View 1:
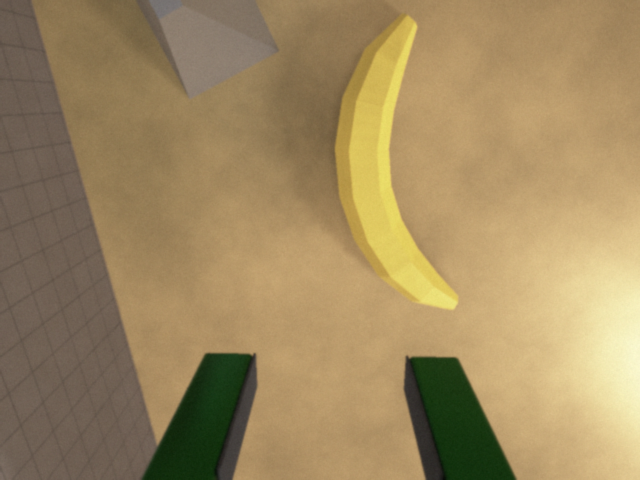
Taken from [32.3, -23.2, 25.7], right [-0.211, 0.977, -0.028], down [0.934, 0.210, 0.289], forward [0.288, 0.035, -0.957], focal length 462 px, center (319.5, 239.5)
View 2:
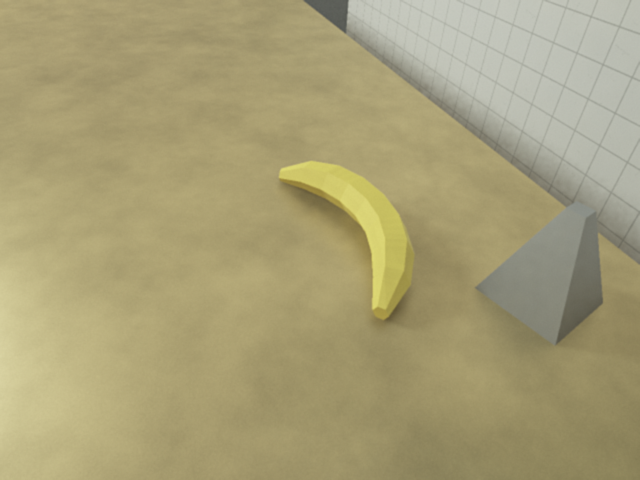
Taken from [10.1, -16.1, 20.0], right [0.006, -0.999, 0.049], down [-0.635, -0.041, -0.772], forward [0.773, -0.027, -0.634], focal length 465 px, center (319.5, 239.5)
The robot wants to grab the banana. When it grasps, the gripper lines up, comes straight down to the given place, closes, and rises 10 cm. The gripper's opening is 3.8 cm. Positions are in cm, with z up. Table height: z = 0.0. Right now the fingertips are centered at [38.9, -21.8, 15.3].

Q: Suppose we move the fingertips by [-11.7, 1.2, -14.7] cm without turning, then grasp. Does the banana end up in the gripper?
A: No.
